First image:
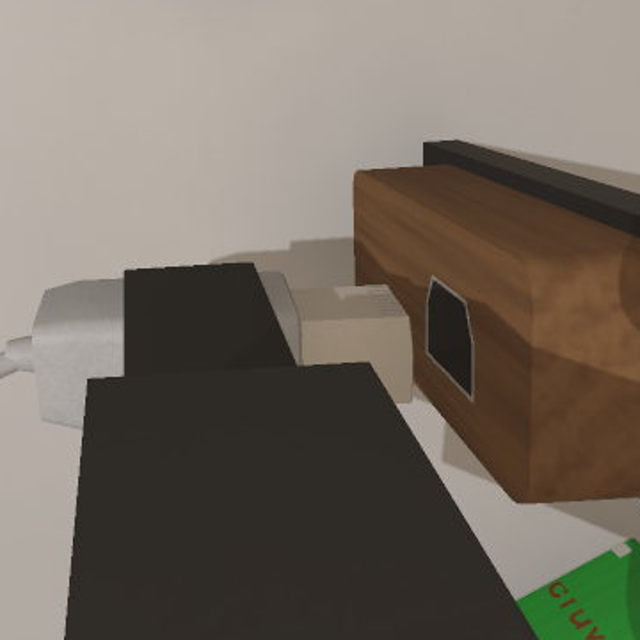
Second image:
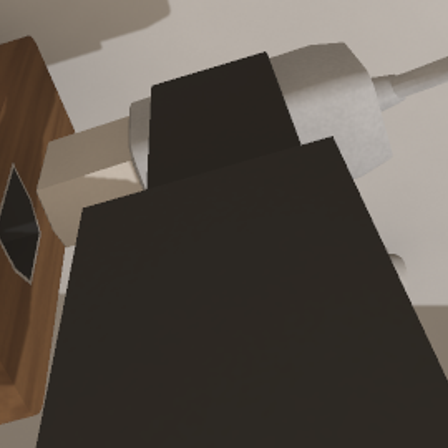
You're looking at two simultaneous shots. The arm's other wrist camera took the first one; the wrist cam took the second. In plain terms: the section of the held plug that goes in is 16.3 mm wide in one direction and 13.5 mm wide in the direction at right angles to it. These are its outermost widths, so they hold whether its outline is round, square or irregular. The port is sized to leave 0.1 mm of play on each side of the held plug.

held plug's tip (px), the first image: [397, 337]
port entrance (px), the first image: [448, 332]
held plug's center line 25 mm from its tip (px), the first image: [242, 344]
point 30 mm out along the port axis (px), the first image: [258, 343]
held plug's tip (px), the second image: [55, 196]
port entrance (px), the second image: [20, 226]
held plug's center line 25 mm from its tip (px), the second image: [187, 154]
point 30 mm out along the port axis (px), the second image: [181, 180]
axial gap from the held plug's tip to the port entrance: 6.9 mm
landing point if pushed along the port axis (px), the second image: [19, 207]
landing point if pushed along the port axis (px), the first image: [440, 335]
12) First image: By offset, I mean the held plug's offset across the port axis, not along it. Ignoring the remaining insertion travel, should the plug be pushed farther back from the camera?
No.
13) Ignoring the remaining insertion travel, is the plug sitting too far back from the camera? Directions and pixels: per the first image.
Yes.
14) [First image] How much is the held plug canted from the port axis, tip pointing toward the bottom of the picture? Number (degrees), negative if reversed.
+1
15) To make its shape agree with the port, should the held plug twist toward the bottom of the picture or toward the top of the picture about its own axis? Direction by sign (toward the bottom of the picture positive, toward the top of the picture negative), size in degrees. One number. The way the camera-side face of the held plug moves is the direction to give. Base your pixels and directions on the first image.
-6
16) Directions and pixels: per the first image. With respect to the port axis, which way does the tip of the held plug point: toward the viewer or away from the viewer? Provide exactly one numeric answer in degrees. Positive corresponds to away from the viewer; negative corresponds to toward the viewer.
-2
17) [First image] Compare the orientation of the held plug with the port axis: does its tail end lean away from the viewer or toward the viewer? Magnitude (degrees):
away, 2 deg
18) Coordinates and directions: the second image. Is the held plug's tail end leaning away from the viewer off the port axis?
yes
